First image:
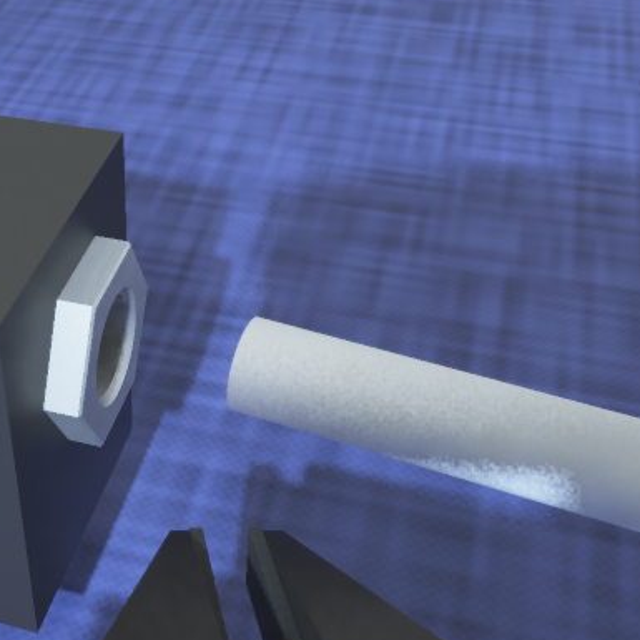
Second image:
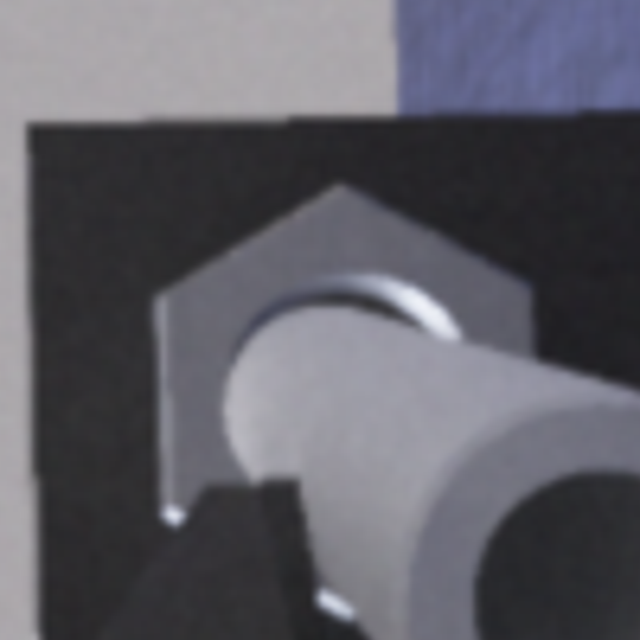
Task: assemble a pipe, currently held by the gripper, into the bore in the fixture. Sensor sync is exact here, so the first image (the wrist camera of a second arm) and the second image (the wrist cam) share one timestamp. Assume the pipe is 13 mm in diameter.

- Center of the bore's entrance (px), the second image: [351, 399]
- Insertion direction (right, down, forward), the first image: [-0.94, -0.20, 0.28]
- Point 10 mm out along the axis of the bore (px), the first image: [184, 360]

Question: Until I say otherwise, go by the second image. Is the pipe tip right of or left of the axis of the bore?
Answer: Left
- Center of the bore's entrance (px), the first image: [116, 347]
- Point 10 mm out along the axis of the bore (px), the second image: [364, 388]
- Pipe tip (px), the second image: [327, 408]

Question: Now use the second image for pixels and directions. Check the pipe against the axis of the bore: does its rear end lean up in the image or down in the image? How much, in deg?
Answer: 7 degrees down

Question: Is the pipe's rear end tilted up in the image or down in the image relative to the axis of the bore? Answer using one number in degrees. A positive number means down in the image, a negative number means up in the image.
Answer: 7
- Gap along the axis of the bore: 19.0 mm
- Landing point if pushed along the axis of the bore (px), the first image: [111, 337]

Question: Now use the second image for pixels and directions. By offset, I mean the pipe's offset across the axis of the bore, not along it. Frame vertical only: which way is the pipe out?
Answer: Toward the bottom

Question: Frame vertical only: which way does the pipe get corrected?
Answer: Toward the top
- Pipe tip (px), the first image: [244, 363]
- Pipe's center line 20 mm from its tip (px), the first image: [390, 404]
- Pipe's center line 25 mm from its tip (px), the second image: [364, 434]
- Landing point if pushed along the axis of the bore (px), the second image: [306, 426]
